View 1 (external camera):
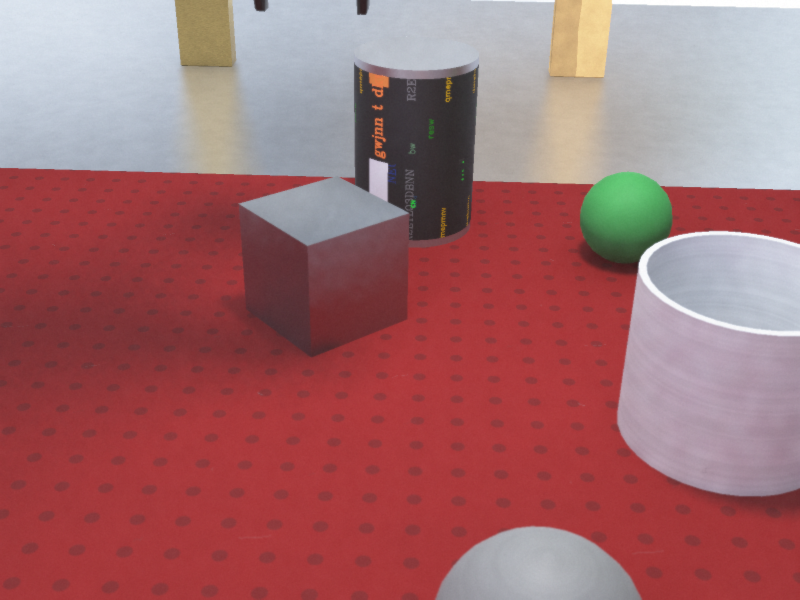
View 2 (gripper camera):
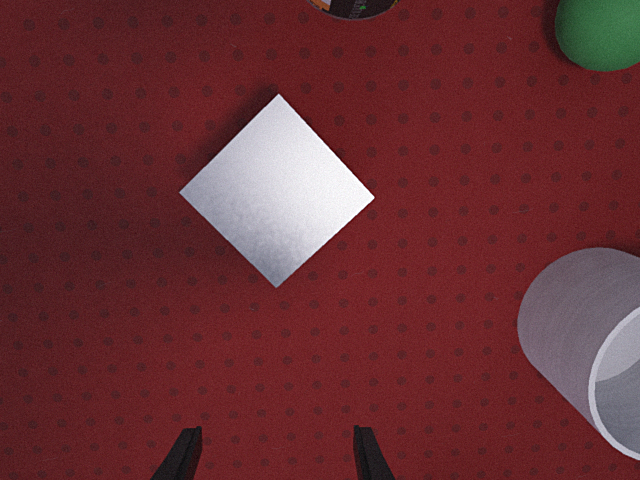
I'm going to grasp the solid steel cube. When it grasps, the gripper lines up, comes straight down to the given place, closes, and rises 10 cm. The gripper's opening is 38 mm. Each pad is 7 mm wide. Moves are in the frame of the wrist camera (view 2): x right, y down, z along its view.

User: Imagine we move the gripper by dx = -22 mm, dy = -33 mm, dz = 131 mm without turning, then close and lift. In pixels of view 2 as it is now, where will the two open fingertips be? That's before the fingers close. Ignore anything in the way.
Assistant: (220, 271) and (293, 271)

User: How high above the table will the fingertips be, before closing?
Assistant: 36 mm

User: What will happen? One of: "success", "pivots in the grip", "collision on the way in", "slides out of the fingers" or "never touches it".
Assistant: slides out of the fingers
